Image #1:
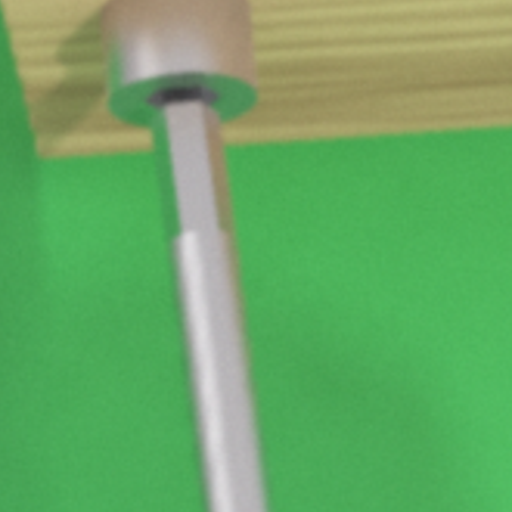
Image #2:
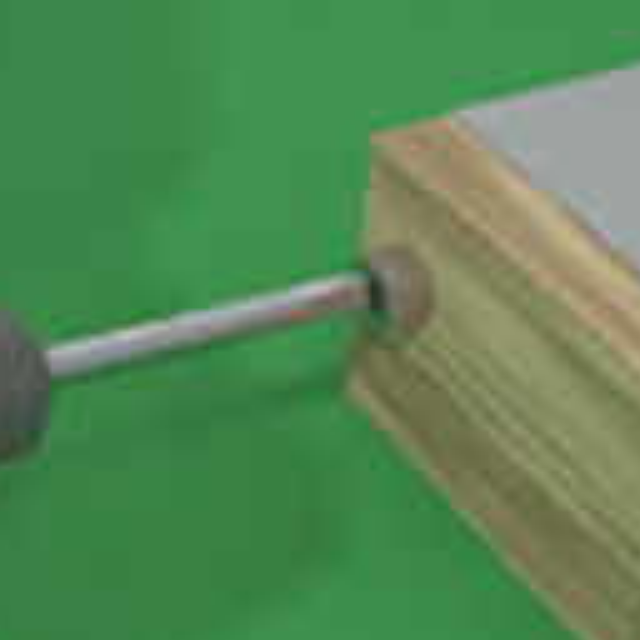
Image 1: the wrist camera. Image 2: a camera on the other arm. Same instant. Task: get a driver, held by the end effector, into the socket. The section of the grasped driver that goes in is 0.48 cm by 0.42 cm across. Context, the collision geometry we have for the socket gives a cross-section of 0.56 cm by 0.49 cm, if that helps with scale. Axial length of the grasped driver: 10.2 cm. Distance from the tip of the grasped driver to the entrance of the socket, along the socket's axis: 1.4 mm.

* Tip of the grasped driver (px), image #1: (183, 113)
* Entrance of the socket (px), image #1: (182, 101)
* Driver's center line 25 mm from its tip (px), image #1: (230, 450)
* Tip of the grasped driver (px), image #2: (359, 291)
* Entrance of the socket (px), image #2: (367, 296)
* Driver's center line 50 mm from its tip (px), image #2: (13, 378)
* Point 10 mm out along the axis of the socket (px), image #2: (301, 316)
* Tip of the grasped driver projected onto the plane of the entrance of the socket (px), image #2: (368, 288)
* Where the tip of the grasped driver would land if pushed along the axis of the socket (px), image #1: (182, 95)

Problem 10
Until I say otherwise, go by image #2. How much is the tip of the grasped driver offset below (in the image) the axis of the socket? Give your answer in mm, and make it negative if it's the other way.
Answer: -0.9

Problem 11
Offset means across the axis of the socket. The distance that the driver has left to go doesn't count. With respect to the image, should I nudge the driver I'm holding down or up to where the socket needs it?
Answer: down

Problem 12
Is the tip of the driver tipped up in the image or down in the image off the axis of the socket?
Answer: Down

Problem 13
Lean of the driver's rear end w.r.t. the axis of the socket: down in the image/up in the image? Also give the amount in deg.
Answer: Up, 2°

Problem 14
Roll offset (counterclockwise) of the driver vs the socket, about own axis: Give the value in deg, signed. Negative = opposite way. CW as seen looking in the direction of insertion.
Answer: 0

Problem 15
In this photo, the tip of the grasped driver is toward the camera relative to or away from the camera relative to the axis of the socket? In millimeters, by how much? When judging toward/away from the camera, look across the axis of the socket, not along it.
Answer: Toward, 0.8 mm

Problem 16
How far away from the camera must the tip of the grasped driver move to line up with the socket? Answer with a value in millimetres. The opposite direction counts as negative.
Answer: 0.8

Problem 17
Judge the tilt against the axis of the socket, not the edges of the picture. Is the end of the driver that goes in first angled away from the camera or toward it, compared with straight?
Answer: away
